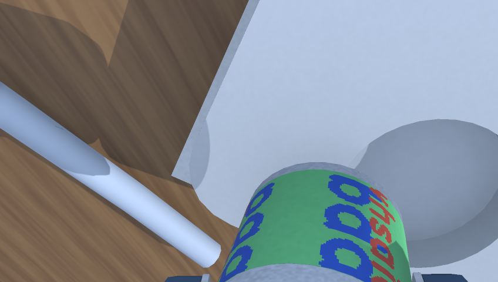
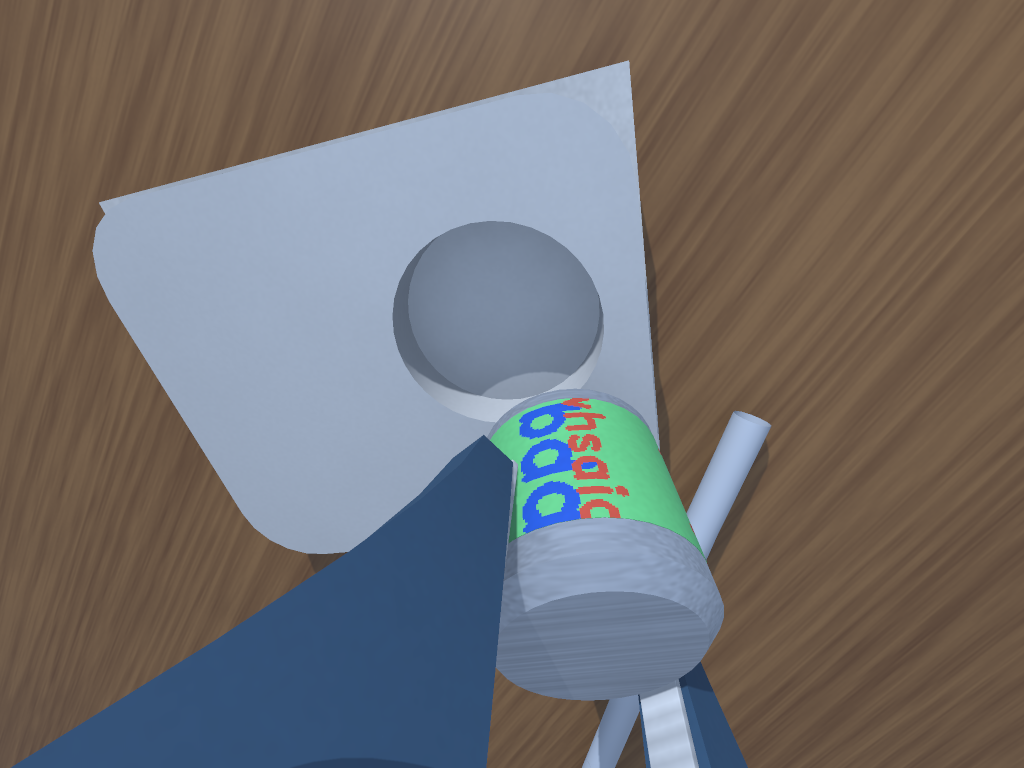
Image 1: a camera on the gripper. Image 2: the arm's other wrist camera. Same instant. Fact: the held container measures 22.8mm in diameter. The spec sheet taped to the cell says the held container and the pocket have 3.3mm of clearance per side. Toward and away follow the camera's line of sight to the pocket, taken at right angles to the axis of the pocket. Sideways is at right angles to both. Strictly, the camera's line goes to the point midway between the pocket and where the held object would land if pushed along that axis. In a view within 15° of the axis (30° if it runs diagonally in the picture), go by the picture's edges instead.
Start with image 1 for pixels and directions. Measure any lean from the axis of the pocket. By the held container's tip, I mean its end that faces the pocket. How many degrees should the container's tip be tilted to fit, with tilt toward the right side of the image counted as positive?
-8.0°

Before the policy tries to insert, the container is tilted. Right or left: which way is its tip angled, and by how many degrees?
Right, 8.0 degrees

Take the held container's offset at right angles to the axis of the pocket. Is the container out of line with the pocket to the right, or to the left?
left

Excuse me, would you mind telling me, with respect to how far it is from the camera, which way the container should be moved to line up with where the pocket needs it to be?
Farther from the camera

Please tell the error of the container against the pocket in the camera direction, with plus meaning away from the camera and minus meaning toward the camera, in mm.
-6.6 mm
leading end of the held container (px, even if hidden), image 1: [322, 220]
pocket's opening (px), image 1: [427, 200]
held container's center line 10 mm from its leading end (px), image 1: [316, 267]
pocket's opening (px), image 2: [496, 332]
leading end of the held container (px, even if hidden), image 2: [566, 449]
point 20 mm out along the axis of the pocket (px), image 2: [471, 404]
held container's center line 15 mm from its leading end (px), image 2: [581, 541]
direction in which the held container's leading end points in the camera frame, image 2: [-0.01, -0.55, 0.83]
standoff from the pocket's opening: 6.9 mm
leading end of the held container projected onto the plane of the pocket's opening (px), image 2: [565, 422]
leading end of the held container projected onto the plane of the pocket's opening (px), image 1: [320, 194]

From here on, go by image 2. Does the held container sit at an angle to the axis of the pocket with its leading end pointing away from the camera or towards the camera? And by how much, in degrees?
5.6° towards

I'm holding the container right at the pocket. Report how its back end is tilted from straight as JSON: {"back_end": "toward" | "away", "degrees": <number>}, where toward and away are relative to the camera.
{"back_end": "away", "degrees": 5.6}

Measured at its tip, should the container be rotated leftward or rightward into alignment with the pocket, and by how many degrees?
Rightward, 6.1°
